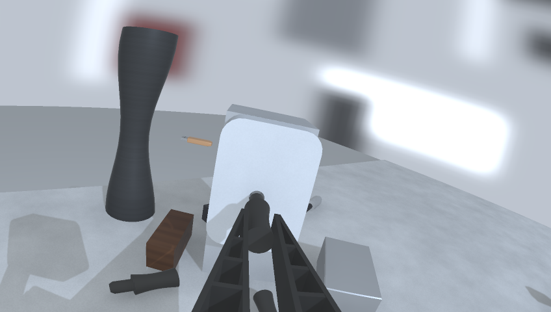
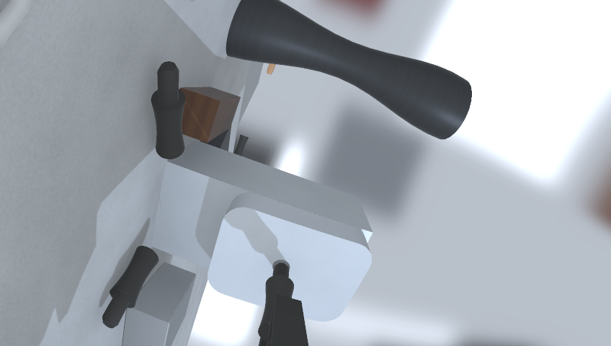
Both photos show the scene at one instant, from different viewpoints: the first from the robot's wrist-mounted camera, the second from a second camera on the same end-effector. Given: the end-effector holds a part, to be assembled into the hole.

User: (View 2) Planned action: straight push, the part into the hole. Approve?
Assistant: Yes. It's lined up and straight, so slide it straight in.
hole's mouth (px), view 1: [256, 198]
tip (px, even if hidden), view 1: [256, 197]
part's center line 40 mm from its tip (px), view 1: [259, 240]
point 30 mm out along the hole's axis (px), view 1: [258, 227]
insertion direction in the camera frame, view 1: [-0.08, -0.26, 0.96]
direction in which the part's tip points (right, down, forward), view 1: [-0.09, -0.27, 0.96]
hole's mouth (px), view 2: [281, 266]
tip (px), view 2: [281, 266]
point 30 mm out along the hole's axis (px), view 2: [276, 313]
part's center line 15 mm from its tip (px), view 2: [279, 288]
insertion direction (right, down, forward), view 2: [-0.01, -0.33, 0.95]
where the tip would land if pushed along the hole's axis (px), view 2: [281, 266]
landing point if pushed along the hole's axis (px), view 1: [256, 197]
